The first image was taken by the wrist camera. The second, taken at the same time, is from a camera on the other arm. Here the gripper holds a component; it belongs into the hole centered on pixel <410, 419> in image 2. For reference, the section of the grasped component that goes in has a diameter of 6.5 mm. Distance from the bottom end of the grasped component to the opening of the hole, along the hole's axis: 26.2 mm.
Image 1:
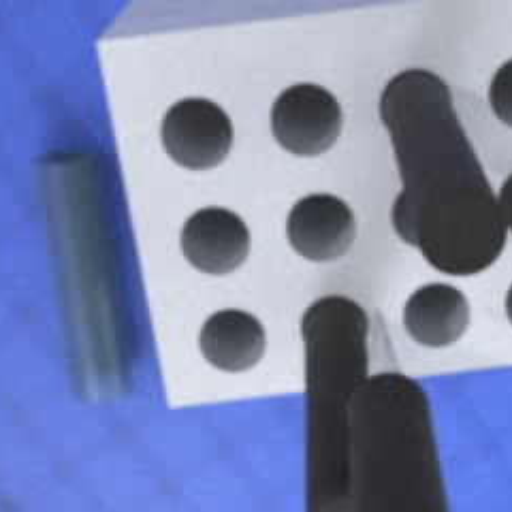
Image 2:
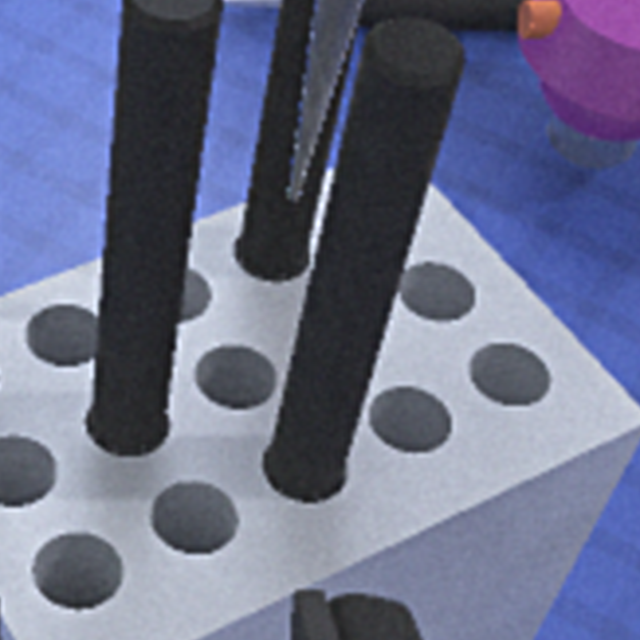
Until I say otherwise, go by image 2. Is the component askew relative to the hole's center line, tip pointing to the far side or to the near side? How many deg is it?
far side, 0.3 degrees
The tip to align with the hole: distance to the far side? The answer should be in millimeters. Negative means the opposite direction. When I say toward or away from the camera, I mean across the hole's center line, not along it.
-12.9
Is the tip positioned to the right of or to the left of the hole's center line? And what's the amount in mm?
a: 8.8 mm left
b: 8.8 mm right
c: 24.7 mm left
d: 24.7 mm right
c
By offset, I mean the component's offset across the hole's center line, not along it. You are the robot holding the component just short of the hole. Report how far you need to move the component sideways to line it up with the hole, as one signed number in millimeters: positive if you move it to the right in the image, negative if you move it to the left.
+24.7 mm
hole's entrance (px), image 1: [306, 120]
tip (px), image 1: [377, 312]
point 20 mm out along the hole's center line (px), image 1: [306, 146]
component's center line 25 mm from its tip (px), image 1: [383, 365]
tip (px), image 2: [292, 198]
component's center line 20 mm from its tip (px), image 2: [316, 93]
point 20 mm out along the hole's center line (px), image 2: [439, 334]
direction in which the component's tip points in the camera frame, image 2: [-0.07, 0.59, 0.81]
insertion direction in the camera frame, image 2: [-0.05, 0.60, 0.80]
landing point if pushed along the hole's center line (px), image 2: [268, 316]
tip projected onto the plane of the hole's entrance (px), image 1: [370, 264]
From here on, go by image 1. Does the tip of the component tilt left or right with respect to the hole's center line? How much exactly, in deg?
right, 0.7 degrees
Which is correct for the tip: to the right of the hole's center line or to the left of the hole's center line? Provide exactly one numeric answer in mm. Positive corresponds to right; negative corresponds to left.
+10.9
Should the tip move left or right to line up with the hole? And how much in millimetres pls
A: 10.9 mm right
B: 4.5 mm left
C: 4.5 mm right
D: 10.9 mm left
D
